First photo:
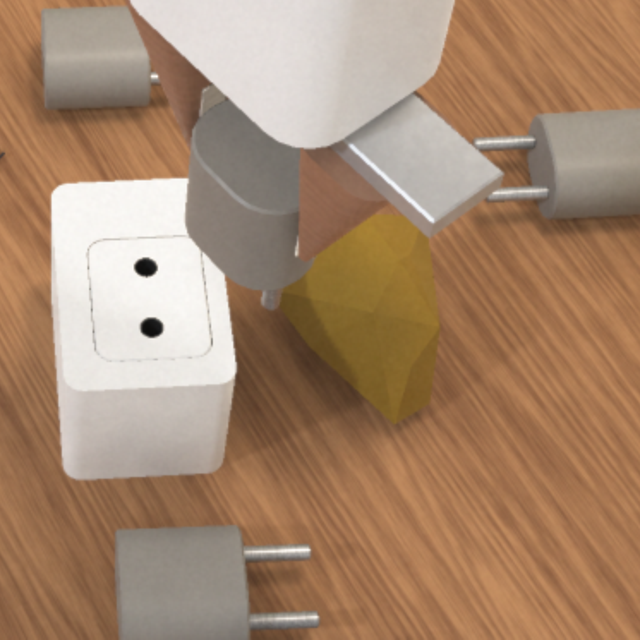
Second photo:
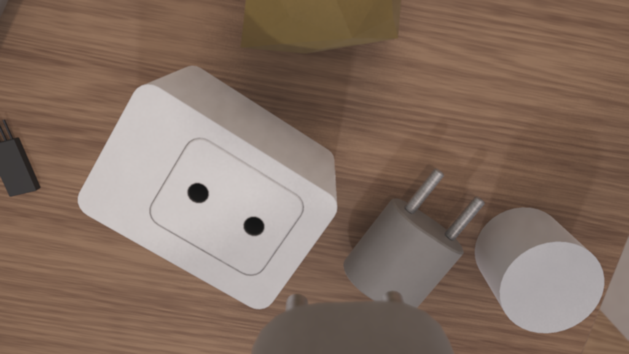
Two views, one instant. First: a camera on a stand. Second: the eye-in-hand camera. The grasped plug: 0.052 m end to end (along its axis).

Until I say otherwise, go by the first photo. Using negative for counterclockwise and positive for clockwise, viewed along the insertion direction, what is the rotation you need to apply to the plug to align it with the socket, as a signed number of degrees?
+34.9°
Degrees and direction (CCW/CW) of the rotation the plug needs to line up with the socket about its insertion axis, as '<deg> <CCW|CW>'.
34.9 CW
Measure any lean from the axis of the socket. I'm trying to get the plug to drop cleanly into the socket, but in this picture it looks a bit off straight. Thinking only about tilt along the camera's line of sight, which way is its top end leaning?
Toward the camera
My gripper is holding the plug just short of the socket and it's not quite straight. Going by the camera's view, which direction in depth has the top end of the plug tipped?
Toward the camera
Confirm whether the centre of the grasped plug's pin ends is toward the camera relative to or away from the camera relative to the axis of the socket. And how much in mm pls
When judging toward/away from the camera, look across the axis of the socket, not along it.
toward, 23.4 mm
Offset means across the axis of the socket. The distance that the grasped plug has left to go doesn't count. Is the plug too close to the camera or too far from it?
Too close
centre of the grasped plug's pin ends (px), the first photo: (244, 276)
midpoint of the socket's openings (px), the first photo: (148, 297)
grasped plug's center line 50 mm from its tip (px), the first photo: (260, 156)
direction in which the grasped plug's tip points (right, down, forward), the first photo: [0.00, 0.58, 0.82]
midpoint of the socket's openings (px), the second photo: (226, 209)
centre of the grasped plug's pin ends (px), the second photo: (344, 300)
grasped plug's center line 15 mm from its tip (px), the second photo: (349, 348)
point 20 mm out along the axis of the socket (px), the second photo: (212, 238)
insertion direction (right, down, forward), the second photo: [0.01, -0.31, 0.95]
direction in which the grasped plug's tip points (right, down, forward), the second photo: [-0.01, -0.33, 0.95]
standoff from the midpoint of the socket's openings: 50.3 mm
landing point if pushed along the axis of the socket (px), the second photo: (338, 208)
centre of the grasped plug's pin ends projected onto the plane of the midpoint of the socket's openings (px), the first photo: (229, 382)
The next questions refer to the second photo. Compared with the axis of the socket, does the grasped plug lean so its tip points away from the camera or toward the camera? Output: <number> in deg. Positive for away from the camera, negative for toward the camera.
-0.8
